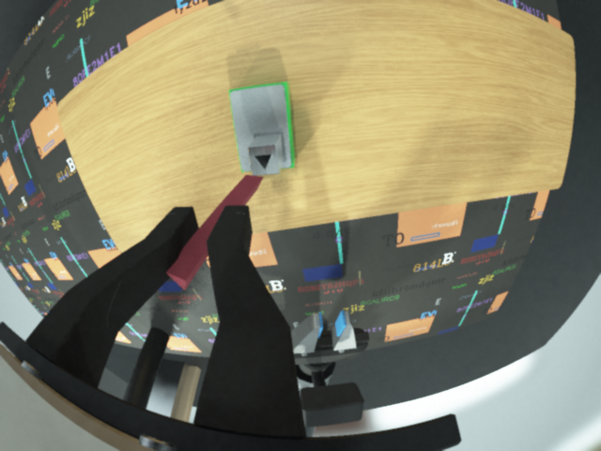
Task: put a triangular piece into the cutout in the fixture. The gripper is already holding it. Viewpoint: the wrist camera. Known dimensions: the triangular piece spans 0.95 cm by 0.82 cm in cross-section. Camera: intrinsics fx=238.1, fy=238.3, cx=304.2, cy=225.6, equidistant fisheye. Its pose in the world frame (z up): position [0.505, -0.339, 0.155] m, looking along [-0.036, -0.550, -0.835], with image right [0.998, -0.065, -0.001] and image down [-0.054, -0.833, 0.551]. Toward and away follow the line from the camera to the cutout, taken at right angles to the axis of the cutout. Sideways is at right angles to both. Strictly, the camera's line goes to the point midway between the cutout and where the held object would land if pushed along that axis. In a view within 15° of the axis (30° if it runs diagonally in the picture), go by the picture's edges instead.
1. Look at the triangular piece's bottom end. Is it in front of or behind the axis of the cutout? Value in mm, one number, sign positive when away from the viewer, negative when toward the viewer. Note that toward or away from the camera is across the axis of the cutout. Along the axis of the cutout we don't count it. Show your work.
Tip at (255, 180), cutout at (263, 160)
Gap along the axis ≈ 26.8 mm
Pushed straight in, it lands at (264, 162)
Its miss has a component of 1.8 px away from the viewer
Scale that way ≈ 1.63 px/mm
Offset = 1.8 / 1.63 = 1.1 mm
So: 1.1
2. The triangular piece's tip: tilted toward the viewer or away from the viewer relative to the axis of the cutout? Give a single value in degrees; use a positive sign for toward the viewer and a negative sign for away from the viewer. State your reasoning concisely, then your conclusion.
Tip at (255, 180)
50 mm back along its center line: (193, 259)
If it were straight, that would be at (226, 246)
The difference has a component of 31.1 px away from the viewer
At about 2.19 px/mm, that's 31.1 / 2.19 = 14.2 mm
Its rear end leans asin(14.2 / 50) = 16° that way, so its tip points toward the viewer
So: 16
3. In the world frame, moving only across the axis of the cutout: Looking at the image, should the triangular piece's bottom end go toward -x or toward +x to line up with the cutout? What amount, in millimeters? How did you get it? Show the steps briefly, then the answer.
Move to the right ≈ -1.0 mm, along [0.84, -0.55, 0.00]
Move away from the viewer ≈ -1.1 mm, along [-0.55, -0.84, 0.00]
x: -1.0 × 0.84 + -1.1 × -0.55 = -0.2 mm
So: -x, 0.2 mm
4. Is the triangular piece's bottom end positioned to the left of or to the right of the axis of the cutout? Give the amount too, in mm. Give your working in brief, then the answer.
Tip at (255, 180), cutout at (263, 160)
Gap along the axis ≈ 26.8 mm
Pushed straight in, it lands at (264, 162)
Its miss has a component of 1.7 px to the right
Scale that way ≈ 1.73 px/mm
Offset = 1.7 / 1.73 = 1.0 mm
So: Right, 1.0 mm
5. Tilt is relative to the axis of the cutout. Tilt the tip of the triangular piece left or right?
Left
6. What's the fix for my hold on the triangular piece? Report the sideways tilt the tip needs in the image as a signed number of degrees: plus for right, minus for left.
-10°
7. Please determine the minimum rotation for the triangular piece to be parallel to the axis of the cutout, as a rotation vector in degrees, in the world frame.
[-8, 18, 0]
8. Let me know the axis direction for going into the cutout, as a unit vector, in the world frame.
[0.00, 0.00, -1.00]
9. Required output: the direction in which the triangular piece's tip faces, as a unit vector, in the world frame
[0.30, 0.14, -0.94]
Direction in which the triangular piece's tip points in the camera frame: [0.29, -0.66, 0.70]
